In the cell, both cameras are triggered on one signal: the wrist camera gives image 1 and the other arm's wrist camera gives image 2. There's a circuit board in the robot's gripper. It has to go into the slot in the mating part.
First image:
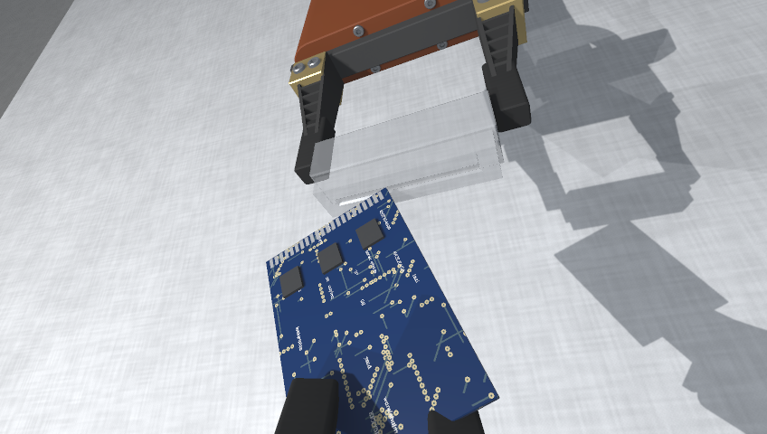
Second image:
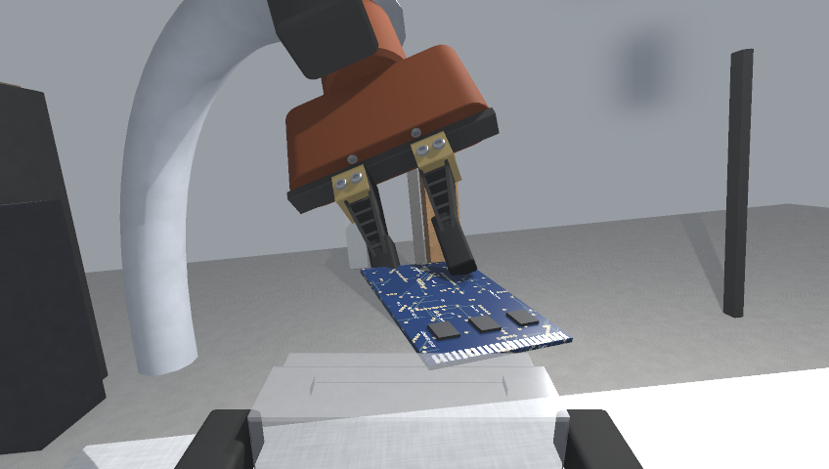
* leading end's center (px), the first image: [325, 226]
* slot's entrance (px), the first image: [404, 186]
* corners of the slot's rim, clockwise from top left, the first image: [336, 200], [478, 165], [479, 170], [339, 204]
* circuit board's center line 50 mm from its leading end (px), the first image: [372, 371]
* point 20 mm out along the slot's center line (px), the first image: [405, 238]
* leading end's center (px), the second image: [506, 353]
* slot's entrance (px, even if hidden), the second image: [408, 377]
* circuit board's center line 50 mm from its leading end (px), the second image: [431, 281]
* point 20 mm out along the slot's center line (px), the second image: [408, 334]
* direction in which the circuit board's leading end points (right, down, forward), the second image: [0.37, 0.28, -0.89]
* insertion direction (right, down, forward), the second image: [0.00, 0.29, -0.96]
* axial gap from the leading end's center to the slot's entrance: 9 mm
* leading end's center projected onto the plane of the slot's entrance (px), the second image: [515, 375]
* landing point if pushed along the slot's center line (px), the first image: [328, 203]

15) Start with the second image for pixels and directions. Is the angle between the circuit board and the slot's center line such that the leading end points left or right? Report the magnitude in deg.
right, 21°

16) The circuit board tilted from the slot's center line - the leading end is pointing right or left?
right

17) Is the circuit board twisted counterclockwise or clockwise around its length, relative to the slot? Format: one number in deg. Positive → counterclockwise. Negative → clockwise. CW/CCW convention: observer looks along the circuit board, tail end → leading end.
3

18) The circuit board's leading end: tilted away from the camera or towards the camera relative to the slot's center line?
away

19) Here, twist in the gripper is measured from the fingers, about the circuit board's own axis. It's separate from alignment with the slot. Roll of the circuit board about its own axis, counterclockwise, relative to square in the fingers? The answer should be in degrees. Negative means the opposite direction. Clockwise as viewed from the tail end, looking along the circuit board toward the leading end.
27

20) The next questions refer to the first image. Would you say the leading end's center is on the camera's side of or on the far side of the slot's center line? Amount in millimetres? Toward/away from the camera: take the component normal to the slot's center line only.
far side, 11 mm

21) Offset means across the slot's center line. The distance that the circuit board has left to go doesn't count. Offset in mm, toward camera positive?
-11 mm
